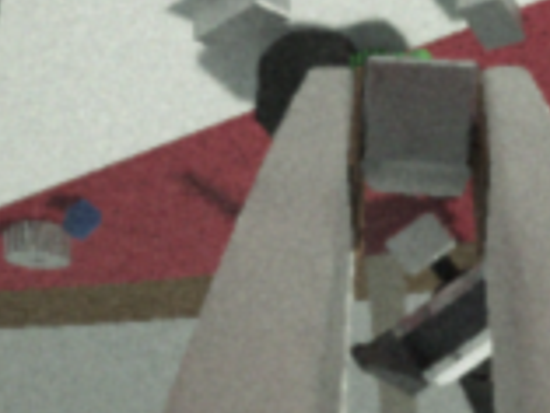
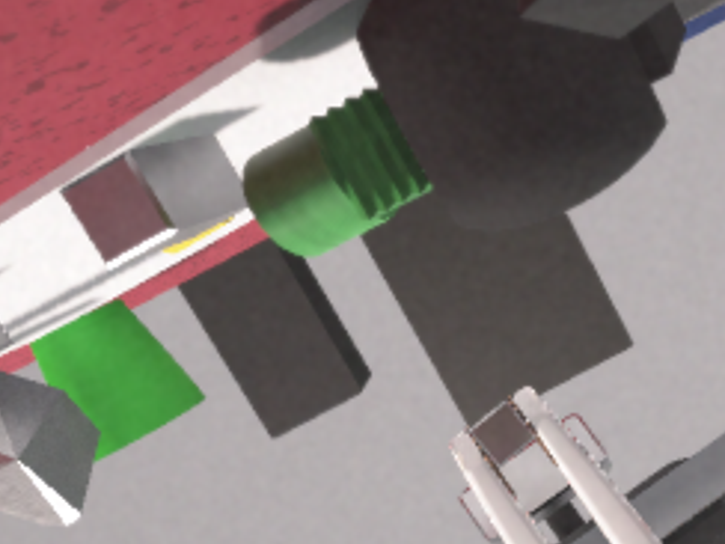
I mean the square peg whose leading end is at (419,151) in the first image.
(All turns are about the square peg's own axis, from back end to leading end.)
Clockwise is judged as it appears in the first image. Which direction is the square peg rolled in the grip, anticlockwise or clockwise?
clockwise
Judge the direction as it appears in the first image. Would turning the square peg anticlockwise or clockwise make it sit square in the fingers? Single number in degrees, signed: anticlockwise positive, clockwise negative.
4
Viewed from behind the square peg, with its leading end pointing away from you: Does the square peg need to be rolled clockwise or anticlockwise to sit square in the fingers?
anticlockwise
